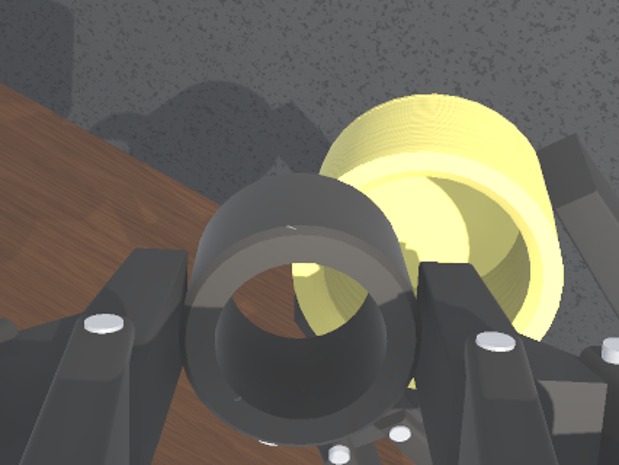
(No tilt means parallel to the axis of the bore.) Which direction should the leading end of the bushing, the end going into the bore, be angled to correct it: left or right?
right
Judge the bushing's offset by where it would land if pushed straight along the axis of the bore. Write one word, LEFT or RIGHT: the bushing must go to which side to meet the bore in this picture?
RIGHT
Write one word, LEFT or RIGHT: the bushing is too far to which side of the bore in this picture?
LEFT
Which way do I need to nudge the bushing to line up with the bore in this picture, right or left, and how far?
Right, 21.5 mm
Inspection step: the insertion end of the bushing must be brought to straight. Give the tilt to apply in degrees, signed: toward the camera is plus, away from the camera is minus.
8°
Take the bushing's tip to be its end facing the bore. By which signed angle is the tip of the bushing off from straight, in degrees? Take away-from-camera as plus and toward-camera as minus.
+8°
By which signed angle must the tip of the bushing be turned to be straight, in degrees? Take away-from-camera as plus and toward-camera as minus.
-8°
